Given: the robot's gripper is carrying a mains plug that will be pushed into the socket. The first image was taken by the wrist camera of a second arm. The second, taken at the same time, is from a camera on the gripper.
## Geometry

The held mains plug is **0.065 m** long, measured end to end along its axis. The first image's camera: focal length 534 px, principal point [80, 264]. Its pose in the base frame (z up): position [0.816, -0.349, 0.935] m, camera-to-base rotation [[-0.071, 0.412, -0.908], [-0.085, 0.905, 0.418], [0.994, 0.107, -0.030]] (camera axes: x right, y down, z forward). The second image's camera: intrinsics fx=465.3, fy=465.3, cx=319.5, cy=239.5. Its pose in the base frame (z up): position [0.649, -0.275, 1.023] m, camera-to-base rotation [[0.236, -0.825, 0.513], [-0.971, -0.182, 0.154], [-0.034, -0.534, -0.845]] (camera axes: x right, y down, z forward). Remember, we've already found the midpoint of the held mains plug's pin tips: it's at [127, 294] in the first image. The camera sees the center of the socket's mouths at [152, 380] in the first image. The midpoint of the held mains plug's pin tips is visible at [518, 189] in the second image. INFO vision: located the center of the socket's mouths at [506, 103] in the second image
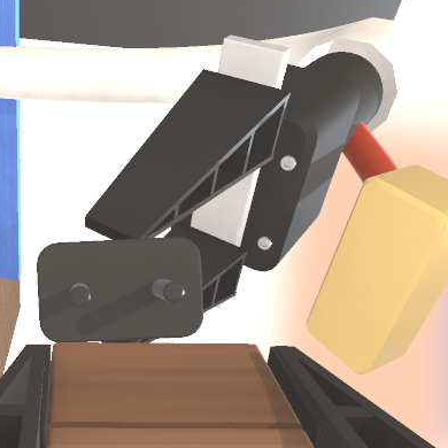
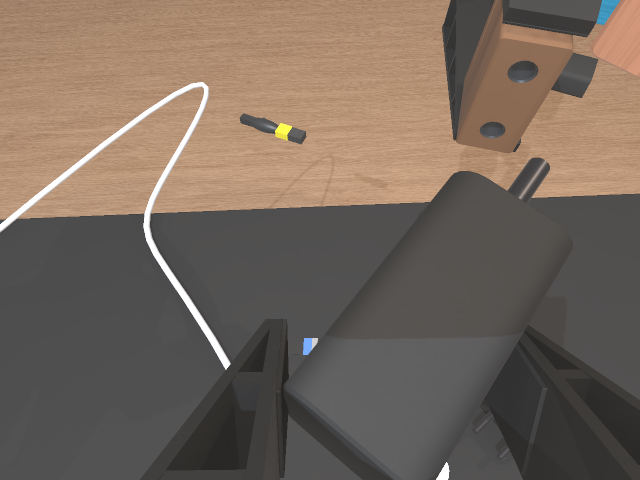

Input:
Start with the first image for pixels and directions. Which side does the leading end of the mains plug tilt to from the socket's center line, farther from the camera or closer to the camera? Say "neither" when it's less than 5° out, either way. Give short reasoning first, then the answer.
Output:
Leading end at [127, 294]
50 mm back along its center line: [111, 284]
If it were straight, that would be at [111, 212]
The difference has a component of 64.7 px farther from the camera
At about 3.15 px/mm, that's 64.7 / 3.15 = 20.5 mm
Its tail end leans asin(20.5 / 50) = 24° that way, so its leading end points closer to the camera
=> Closer
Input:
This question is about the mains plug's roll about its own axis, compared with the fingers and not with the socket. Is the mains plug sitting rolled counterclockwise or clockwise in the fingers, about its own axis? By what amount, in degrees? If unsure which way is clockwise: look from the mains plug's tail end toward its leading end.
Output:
4° clockwise
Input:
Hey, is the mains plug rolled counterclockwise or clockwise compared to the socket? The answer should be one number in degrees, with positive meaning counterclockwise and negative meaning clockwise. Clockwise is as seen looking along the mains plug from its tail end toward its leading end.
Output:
-4
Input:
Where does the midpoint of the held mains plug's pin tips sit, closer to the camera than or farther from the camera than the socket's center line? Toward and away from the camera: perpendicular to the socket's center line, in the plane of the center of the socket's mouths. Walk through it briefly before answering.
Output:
The first image: leading end at [127, 294], socket at [152, 380]
The second image: leading end at [518, 189], socket at [506, 103]
Let g be the gap along the axis, d the offset away from the first image's camera, and s the offset to the right in the first image
s ≈ -1.4 mm
In the first image it looks 17.4 mm out along the axis: 0.61 g - 0.79 d - 0.01 s = 17.4
In the second image it looks 3.8 mm across the axis (right is positive): -0.86 d + 0.51 s = 3.8
Solving: g = 21.7 mm, d = -5.2 mm
=> Closer
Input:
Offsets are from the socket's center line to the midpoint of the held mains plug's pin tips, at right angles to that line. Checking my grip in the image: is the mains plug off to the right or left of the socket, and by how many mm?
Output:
Left, 1.4 mm
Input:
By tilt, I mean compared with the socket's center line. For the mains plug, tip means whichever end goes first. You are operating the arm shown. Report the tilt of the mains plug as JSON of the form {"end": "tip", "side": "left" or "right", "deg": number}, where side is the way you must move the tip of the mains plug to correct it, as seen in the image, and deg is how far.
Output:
{"end": "tip", "side": "left", "deg": 5}
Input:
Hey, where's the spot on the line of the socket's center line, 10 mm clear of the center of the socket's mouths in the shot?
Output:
[145, 346]
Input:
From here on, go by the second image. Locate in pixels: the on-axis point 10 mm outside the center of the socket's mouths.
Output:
[503, 136]
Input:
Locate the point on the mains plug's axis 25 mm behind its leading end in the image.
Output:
[460, 272]
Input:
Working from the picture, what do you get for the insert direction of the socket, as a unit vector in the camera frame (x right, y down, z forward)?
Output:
[0.23, -0.87, 0.44]
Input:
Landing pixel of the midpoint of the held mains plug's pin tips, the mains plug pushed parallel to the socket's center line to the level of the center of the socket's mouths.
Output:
[522, 114]
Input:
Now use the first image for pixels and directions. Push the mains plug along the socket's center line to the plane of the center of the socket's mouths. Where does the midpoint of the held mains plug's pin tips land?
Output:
[139, 356]
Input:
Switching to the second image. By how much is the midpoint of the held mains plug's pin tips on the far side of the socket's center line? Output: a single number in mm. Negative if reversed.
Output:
3.9
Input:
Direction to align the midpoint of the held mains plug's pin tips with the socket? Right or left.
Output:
Left
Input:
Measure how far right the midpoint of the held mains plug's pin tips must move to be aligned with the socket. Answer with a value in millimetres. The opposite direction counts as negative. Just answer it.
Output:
-3.7
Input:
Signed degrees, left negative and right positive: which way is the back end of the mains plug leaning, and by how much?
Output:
-23°
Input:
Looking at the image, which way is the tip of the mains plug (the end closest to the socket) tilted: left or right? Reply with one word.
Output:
right
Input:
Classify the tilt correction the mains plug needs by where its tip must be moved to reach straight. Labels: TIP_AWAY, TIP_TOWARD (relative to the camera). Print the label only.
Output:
TIP_TOWARD
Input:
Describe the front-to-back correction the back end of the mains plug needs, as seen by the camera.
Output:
Leaning away from the camera
